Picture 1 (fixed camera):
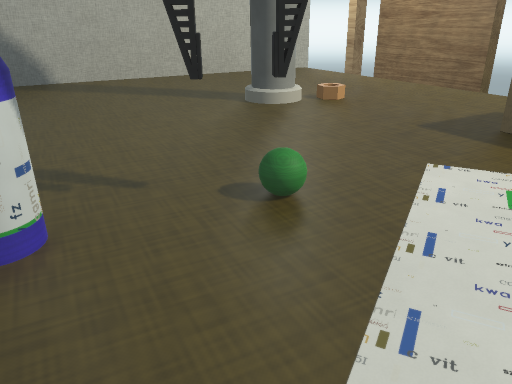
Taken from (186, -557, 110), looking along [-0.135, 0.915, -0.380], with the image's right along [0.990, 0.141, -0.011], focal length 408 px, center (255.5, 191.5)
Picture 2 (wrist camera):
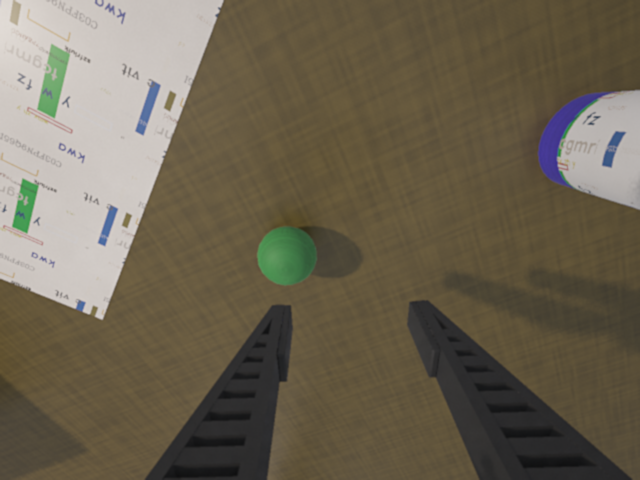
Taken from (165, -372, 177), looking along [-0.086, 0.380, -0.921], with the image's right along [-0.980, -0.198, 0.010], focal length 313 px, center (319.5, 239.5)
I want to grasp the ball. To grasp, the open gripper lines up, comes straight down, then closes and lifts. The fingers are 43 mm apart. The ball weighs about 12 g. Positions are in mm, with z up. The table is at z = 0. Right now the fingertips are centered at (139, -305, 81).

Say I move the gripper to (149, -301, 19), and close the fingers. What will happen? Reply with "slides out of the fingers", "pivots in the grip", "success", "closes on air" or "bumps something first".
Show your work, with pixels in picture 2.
Open fingertips: (281, 251) and (358, 249)
Their height above the table: 19 mm
Way in: a finger hits the ball at (278, 268).
Answer: bumps something first

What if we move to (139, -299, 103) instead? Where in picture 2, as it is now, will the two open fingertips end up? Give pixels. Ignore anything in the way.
(284, 374) and (420, 370)

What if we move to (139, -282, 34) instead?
(291, 297) and (371, 295)

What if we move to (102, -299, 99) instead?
(392, 379) and (520, 375)

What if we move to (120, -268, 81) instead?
(320, 393) and (422, 390)

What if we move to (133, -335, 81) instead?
(322, 247) and (450, 243)

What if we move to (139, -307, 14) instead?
(301, 240) and (377, 237)

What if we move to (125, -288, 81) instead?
(318, 356) and (426, 353)

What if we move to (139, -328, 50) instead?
(305, 230) and (405, 227)
